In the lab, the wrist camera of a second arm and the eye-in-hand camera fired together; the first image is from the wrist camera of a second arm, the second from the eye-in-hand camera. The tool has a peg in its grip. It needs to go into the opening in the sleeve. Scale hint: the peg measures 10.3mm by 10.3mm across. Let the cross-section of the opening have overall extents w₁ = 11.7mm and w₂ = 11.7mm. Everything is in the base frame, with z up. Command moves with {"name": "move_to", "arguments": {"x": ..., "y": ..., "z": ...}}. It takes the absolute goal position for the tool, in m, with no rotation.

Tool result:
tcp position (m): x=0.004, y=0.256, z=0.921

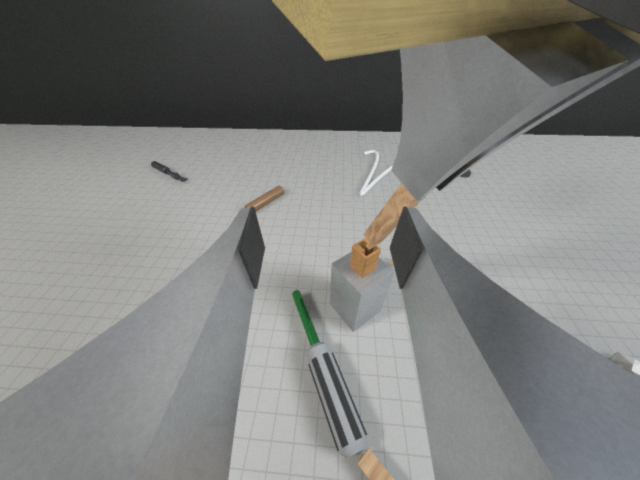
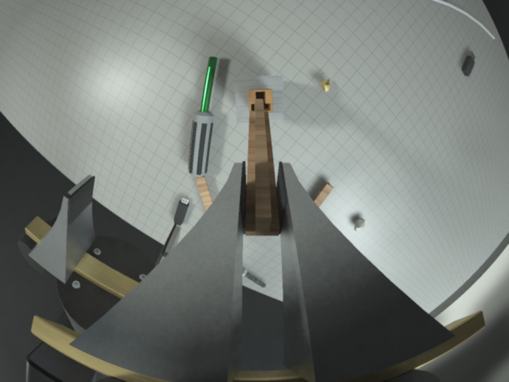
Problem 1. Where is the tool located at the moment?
x=0.004, y=0.256, z=0.921
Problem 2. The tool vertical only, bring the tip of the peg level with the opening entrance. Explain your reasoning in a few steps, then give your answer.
Now at x=0.004, y=0.256, z=0.921
Move by x=0.000, y=0.000, z=-0.010
x: 0.004 + 0.000 = 0.004
y: 0.256 + 0.000 = 0.256
z: 0.921 - 0.010 = 0.911
So: {"name": "move_to", "arguments": {"x": 0.004, "y": 0.256, "z": 0.911}}
